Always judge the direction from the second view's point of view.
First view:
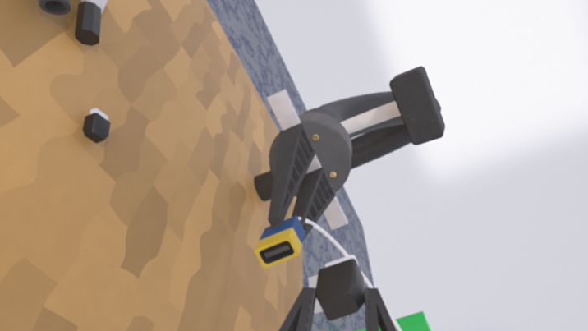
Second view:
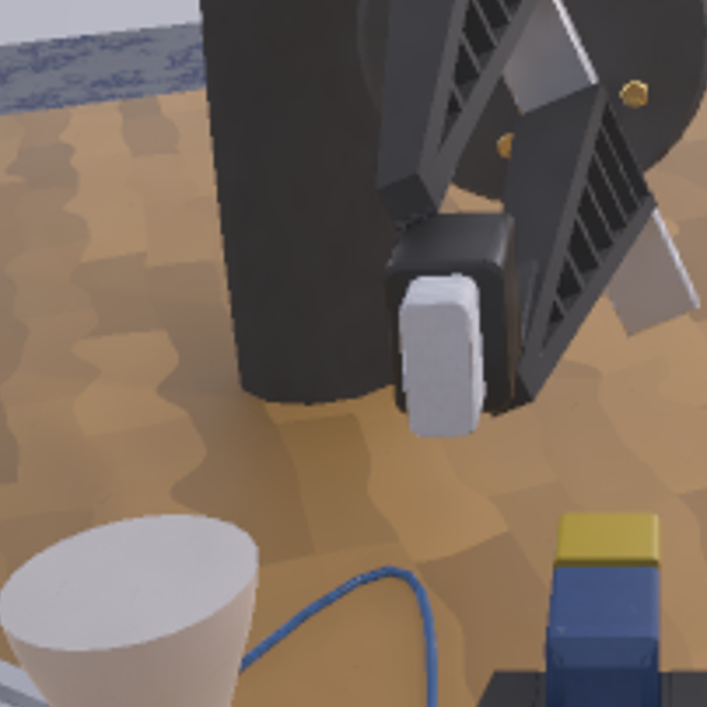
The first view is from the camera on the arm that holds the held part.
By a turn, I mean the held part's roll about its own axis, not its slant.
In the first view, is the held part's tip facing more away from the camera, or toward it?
Away

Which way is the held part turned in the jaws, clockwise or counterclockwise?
Clockwise

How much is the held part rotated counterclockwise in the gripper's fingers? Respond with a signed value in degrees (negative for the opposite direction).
-21.4
